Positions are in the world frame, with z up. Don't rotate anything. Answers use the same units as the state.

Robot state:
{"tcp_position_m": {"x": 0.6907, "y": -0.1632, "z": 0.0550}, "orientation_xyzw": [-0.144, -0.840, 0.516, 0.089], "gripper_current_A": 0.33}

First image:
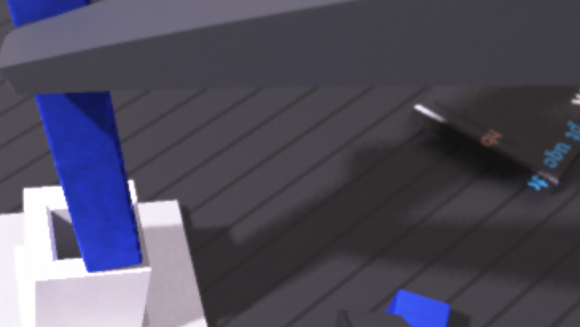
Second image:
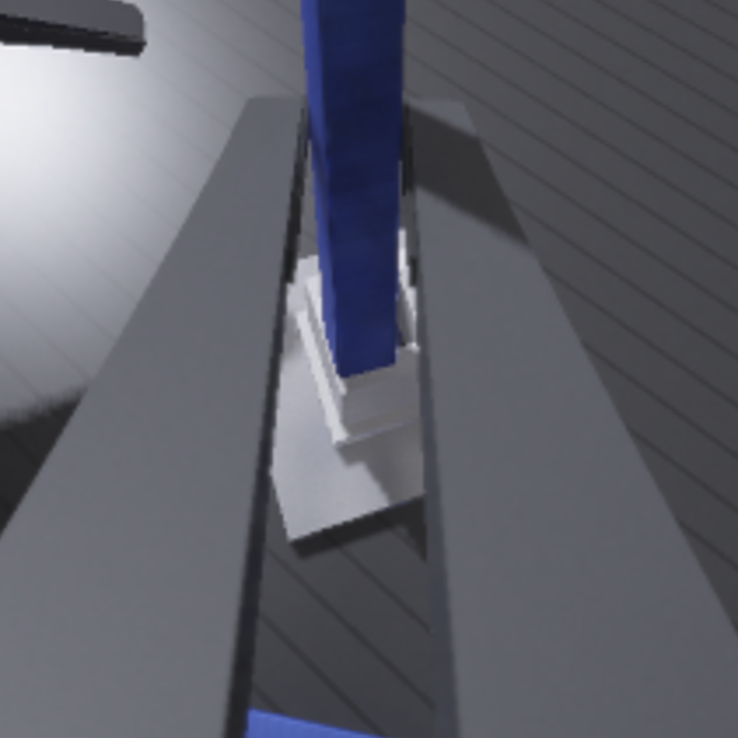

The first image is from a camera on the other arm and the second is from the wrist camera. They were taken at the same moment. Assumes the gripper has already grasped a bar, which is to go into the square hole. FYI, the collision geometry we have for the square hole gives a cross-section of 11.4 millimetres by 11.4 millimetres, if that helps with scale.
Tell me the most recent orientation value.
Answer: [-0.144, -0.840, 0.516, 0.089]

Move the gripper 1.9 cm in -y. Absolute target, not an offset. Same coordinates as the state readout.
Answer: {"x": 0.6907, "y": -0.1822, "z": 0.0550}
